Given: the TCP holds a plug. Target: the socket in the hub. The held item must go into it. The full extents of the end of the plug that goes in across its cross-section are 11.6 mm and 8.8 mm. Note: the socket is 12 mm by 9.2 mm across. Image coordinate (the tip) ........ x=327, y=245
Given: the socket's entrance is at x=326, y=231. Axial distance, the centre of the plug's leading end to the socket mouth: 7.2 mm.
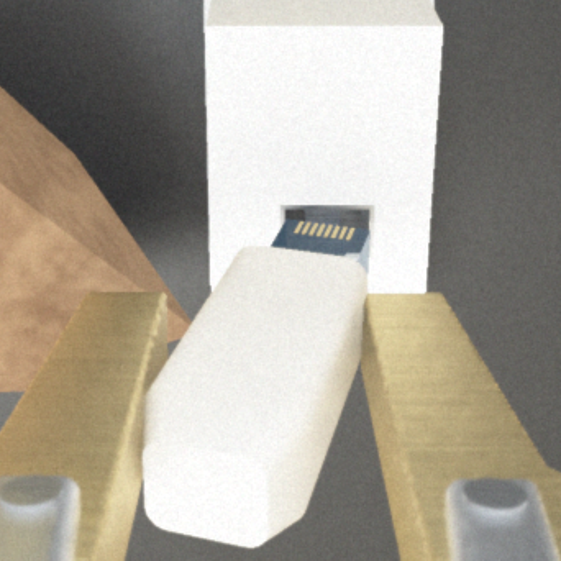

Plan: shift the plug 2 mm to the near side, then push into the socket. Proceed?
No. That move goes the wrong way. Tilt the plug's tail end 15.6 deg right, pivoting on its tip. Shift the plug 2 mm to the far side. Then guide it straight in.
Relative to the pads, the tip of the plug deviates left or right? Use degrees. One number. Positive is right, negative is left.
15.7
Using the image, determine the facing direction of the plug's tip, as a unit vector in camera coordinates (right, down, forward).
[0.29, -0.39, 0.88]
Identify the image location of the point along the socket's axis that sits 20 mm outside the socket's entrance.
x=334, y=304
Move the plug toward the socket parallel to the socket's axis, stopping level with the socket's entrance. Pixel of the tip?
x=325, y=221
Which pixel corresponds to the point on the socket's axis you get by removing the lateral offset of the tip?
x=329, y=255
